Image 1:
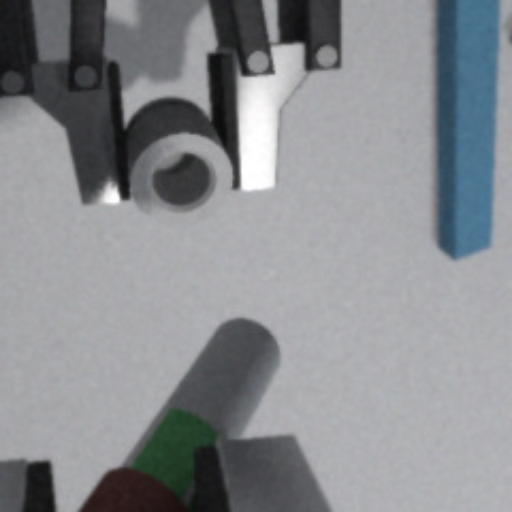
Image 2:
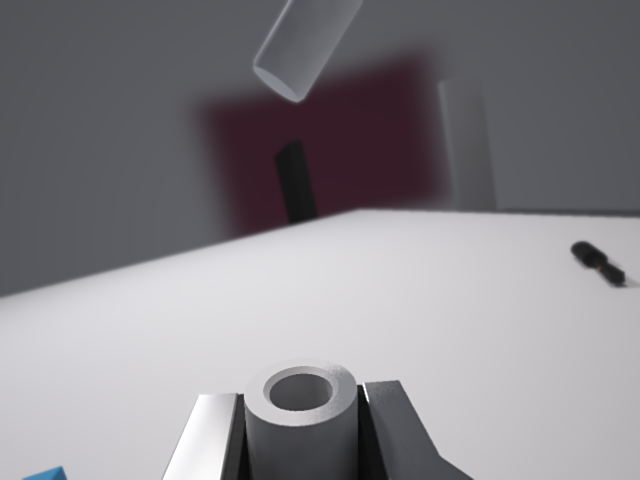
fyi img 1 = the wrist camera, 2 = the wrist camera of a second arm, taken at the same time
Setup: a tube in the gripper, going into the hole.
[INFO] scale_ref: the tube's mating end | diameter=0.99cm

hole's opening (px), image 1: [182, 181]
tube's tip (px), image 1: [249, 345]
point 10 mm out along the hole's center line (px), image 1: [188, 203]
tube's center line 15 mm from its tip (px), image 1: [204, 418]
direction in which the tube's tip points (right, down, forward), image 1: [0.46, -0.38, 0.80]
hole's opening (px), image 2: [301, 386]
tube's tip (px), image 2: [276, 85]
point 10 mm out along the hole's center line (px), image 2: [299, 338]
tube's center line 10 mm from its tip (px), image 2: [308, 31]
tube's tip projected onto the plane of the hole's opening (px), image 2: [291, 391]
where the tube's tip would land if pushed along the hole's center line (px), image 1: [190, 175]

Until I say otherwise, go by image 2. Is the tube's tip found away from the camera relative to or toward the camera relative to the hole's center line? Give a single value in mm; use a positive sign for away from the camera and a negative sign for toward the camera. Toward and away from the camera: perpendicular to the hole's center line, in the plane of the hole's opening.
-1.3

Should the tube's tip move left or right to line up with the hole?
right

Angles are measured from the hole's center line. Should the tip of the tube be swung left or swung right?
It should be swung right.

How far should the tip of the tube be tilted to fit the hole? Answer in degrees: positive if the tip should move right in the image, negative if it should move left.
+34°
